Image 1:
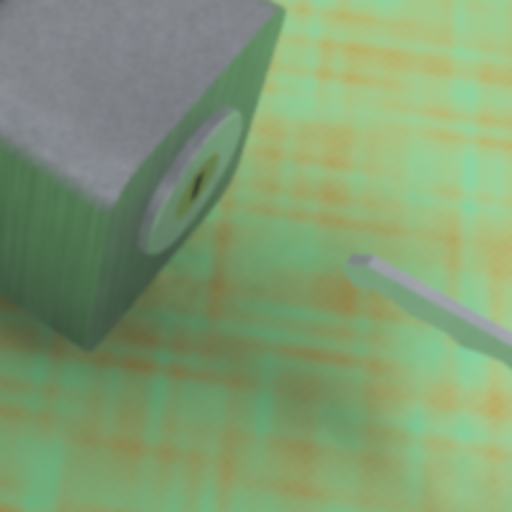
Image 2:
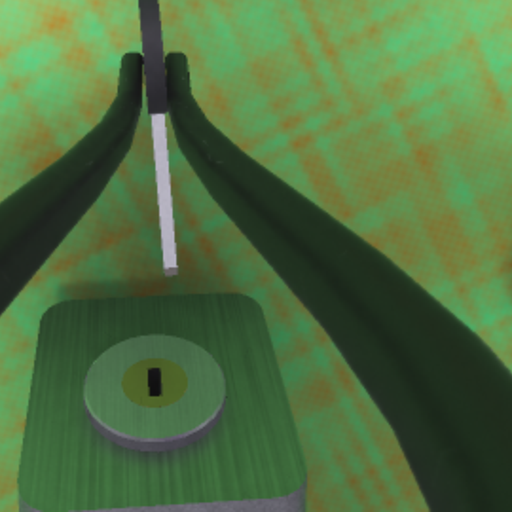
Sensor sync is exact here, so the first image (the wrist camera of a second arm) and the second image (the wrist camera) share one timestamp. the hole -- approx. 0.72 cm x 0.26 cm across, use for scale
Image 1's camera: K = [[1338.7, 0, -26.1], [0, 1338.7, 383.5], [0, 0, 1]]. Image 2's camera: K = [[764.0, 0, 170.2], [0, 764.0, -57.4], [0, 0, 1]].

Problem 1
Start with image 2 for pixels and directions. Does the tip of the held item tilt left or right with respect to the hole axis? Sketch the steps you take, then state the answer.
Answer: Tip at [170, 272]
30 mm back along its center line: [157, 110]
If it were straight, that would be at [170, 112]
The difference has a component of 13.2 px left
At about 5.88 px/mm, that's 13.2 / 5.88 = 2.2 mm
Its rear end leans asin(2.2 / 30) = 4° that way, so its tip points right
=> Right
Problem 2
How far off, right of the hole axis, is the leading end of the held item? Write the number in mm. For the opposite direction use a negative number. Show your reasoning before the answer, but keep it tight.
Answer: Tip at [170, 272], hole at [154, 382]
Gap along the axis ≈ 28.3 mm
Pushed straight in, it lands at [170, 412]
Its miss has a component of 15.9 px right
Scale that way ≈ 5.31 px/mm
Offset = 15.9 / 5.31 = 3.0 mm
=> 3.0
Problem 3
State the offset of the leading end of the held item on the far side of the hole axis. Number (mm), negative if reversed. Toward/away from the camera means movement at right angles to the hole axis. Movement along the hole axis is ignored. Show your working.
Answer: Image 2: tip at [170, 272], hole at [154, 382]
Image 1: tip at [346, 262], hole at [196, 186]
Let g be the gap along the axis, d the offset away from image 2's camera, and s the offset to the right in image 2
s ≈ 3.0 mm
In image 2 it looks 16.8 mm out along the axis: 0.76 g + 0.65 d - 0.01 s = 16.8
In image 1 it looks 26.1 mm out along the axis: 0.98 g + 0.17 d - 0.13 s = 26.1
Solving: g = 28.3 mm, d = -7.2 mm
=> -7.2
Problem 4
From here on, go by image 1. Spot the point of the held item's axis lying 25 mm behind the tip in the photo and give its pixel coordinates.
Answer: [493, 343]
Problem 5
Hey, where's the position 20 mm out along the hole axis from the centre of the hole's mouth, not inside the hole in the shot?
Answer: [298, 249]
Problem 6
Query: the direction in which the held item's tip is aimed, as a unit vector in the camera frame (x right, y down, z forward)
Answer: [-0.83, -0.52, 0.21]
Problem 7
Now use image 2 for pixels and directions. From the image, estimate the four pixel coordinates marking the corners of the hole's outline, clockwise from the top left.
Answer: [147, 368], [160, 368], [162, 395], [148, 396]
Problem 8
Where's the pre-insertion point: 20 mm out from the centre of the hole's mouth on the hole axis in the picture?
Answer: [154, 288]
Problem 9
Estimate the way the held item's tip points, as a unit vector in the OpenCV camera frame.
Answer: [0.08, 0.99, 0.15]
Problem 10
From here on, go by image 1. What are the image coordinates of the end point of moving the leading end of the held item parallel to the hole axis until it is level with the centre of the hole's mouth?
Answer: [195, 169]
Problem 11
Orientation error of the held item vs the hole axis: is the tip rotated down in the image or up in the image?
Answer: Down
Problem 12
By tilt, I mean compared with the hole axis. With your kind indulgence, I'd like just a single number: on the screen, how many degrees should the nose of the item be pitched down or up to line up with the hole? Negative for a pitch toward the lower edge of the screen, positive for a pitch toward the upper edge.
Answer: +2°
